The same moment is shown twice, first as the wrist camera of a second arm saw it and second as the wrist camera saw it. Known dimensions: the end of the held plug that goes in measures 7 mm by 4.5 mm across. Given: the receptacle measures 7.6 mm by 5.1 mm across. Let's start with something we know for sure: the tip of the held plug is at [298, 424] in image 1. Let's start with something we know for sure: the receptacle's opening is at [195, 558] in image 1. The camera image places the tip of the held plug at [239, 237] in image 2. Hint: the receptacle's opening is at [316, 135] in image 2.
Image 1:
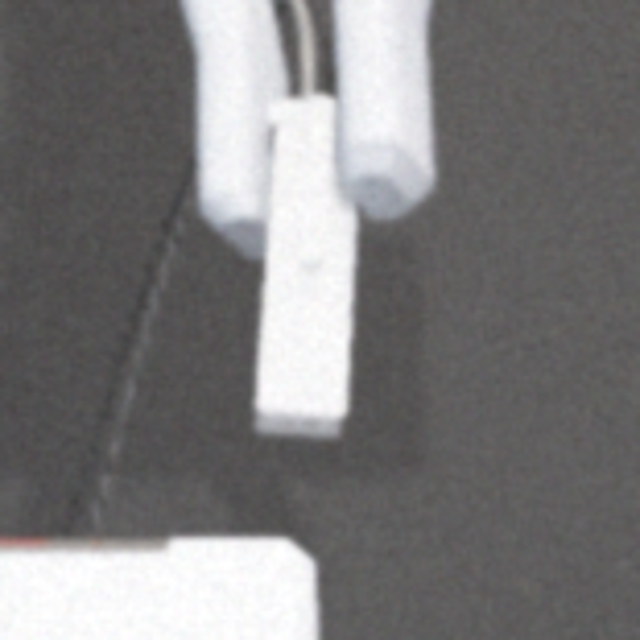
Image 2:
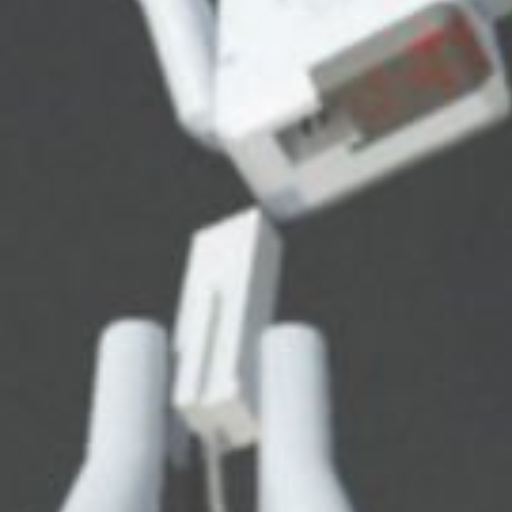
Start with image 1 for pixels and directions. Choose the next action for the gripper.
Swing the held plug's back end 4.8° left, pivoting on its tip. Shift the held plug 8.7 mm left. Then push it straight in.

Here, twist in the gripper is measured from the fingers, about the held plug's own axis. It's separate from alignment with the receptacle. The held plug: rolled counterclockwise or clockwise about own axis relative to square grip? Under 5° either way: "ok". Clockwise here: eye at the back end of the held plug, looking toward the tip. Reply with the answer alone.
counterclockwise
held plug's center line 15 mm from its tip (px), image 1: [309, 263]
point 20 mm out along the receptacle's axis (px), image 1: [193, 340]
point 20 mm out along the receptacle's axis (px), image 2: [323, 247]
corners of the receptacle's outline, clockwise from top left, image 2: [270, 133], [337, 98], [362, 138], [295, 171]
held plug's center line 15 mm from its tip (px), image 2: [223, 330]
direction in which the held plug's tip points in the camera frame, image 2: [0.13, -0.62, 0.77]
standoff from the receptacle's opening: 12.0 mm
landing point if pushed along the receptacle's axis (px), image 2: [239, 172]
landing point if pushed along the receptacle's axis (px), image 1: [302, 557]
